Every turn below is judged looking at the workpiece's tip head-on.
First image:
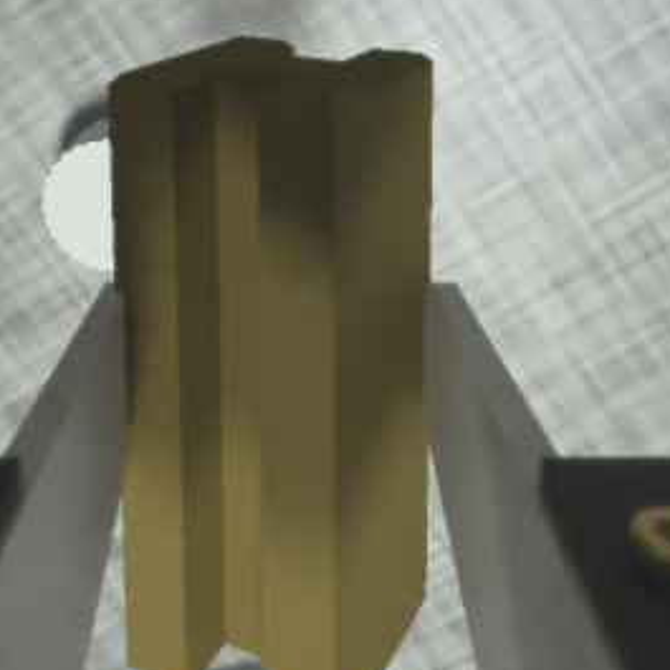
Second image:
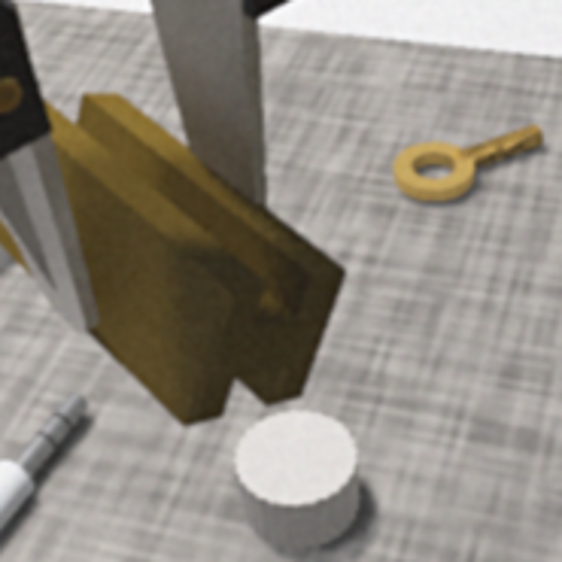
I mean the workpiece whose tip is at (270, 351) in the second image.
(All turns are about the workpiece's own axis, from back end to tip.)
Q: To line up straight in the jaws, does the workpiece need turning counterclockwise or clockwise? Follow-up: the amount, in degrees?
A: Counterclockwise, 28.9°
